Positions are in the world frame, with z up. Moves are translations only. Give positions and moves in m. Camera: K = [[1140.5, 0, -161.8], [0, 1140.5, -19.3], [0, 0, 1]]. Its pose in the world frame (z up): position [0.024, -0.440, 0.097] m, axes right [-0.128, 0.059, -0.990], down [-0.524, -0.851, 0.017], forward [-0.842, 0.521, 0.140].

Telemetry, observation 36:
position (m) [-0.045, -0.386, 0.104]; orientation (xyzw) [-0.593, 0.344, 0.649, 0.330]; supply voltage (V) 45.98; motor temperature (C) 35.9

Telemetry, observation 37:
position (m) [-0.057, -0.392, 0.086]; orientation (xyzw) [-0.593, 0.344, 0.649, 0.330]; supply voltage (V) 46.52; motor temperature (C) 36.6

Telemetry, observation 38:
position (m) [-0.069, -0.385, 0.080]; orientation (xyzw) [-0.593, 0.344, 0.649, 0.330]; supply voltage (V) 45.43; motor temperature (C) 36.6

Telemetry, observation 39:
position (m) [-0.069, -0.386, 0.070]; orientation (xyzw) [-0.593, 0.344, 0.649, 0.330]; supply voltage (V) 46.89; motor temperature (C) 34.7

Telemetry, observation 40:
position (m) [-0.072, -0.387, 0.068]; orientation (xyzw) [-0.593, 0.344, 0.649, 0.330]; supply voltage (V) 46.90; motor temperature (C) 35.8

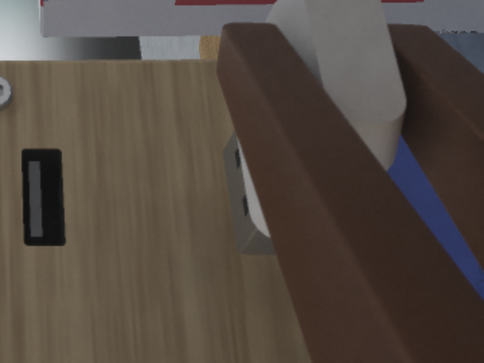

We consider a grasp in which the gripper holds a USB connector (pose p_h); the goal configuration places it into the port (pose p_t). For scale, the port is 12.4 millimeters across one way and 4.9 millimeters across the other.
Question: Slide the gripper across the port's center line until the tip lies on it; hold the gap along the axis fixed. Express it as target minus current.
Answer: [0.000, 0.004, 0.022]
